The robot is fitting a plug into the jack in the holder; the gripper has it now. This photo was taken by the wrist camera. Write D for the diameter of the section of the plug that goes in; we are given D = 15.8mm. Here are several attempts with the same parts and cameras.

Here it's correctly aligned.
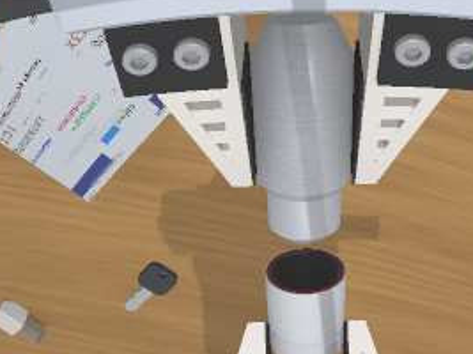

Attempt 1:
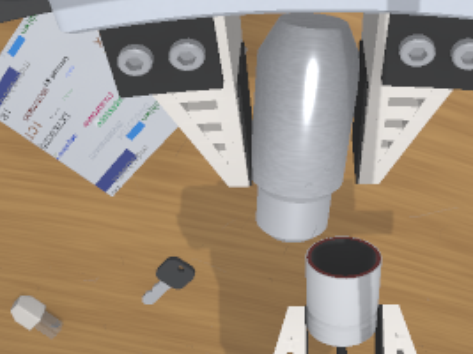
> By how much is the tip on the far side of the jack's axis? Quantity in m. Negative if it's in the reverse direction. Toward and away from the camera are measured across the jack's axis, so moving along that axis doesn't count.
-0.0093
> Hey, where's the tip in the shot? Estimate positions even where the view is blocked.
[290, 228]
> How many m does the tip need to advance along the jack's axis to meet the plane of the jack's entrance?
0.0141 m

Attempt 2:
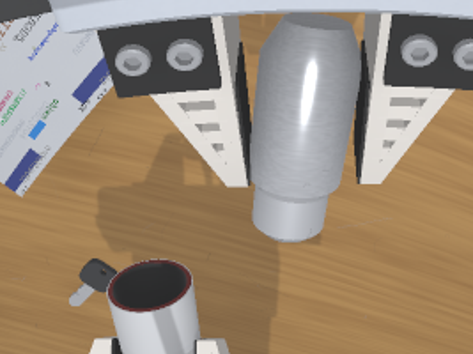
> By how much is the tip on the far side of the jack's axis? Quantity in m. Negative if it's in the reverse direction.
0.0086
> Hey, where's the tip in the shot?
[286, 228]
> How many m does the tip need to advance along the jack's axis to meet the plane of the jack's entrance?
0.0053 m

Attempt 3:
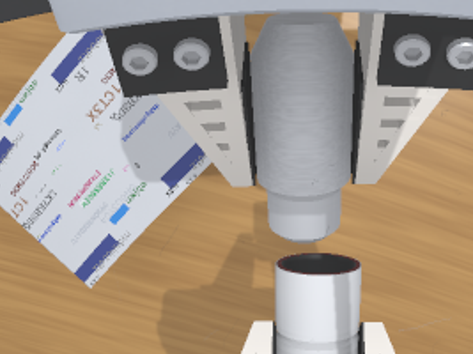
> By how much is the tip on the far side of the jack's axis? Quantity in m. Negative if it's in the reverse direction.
0.0038
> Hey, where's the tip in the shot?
[304, 230]
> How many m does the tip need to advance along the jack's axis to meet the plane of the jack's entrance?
0.0067 m

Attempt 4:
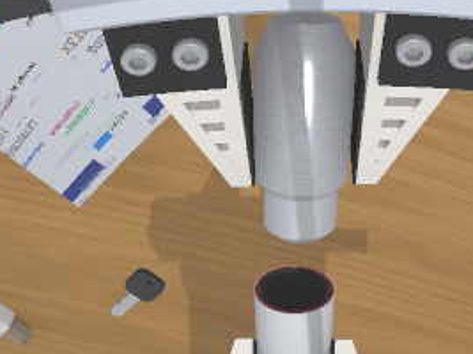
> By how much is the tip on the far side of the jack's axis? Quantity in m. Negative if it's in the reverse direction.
0.0022
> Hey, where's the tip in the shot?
[299, 230]
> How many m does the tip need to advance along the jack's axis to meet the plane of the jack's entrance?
0.0148 m

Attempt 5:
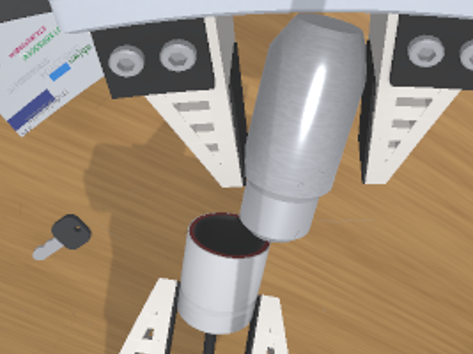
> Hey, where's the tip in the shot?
[272, 228]
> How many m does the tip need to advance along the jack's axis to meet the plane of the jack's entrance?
0.0038 m

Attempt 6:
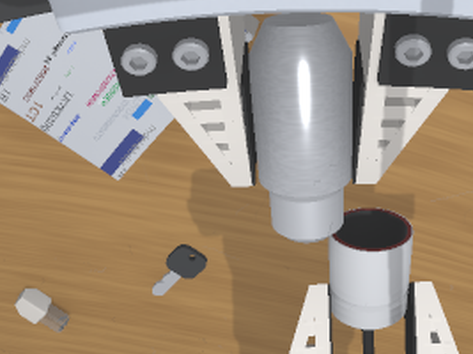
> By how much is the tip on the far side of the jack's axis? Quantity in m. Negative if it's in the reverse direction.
-0.0007
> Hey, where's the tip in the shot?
[308, 229]
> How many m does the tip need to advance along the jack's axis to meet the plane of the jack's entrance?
0.0003 m

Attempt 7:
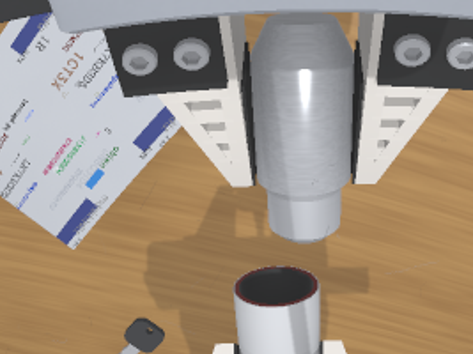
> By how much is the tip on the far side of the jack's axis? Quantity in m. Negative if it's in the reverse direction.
0.0077
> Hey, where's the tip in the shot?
[304, 230]
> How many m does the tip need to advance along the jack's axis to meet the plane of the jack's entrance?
0.0097 m
